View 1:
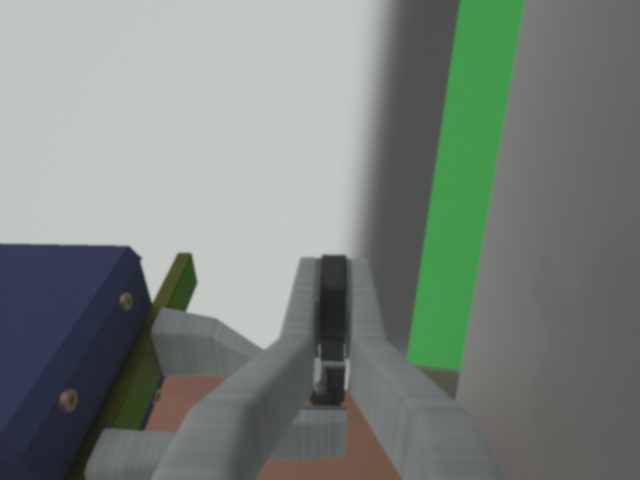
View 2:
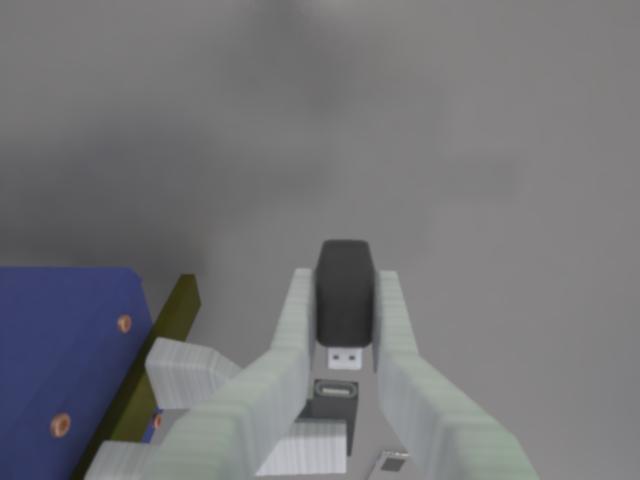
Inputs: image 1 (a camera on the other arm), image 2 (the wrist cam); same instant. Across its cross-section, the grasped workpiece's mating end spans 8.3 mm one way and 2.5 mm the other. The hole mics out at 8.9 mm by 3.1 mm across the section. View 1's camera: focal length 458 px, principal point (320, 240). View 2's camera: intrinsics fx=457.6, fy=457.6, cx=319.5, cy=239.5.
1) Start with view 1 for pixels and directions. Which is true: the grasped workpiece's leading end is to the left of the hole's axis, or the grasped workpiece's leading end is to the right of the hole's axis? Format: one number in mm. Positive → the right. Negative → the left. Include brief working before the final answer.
Tip at (317, 369), hole at (332, 342)
Gap along the axis ≈ 12.3 mm
Pushed straight in, it lands at (317, 338)
Its miss has a component of 15.4 px to the left
Scale that way ≈ 4.03 px/mm
Offset = 15.4 / 4.03 = 3.8 mm
=> -3.8
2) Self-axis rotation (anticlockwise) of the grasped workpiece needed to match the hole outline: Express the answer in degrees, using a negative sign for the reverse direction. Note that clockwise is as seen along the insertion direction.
0
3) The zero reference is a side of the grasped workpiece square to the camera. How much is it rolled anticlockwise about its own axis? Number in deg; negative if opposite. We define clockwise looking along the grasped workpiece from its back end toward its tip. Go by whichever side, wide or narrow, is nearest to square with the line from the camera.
15
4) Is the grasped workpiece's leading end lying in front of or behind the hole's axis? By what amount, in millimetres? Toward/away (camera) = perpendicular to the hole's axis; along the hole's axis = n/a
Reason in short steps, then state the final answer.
View 1: tip at (317, 369), hole at (332, 342)
View 2: tip at (343, 366), hole at (336, 389)
Let g be the gap along the axis, d the offset away from view 1's camera, and s the offset to the right in view 1
s ≈ -3.8 mm
In view 1 it looks 7.1 mm out along the axis: 0.65 g - 0.76 d - 0.02 s = 7.1
In view 2 it looks 1.3 mm across the axis (right is positive): 1.0 d - 0.02 s = 1.3
Solving: g = 12.2 mm, d = 1.2 mm
=> 1.2 mm behind
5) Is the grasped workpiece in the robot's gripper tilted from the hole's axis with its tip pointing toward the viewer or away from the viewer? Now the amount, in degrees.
4° away
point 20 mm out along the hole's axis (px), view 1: (331, 391)
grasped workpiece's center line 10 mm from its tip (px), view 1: (324, 393)
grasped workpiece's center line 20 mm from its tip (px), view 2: (344, 289)
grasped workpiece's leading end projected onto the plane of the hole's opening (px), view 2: (340, 401)
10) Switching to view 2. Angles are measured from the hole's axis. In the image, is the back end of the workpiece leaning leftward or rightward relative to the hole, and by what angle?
Leftward, 4°
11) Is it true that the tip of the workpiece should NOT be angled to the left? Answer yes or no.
no
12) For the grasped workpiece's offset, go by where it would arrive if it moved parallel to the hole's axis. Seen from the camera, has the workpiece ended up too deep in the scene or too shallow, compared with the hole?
Too shallow
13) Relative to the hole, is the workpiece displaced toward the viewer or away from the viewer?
Toward the viewer
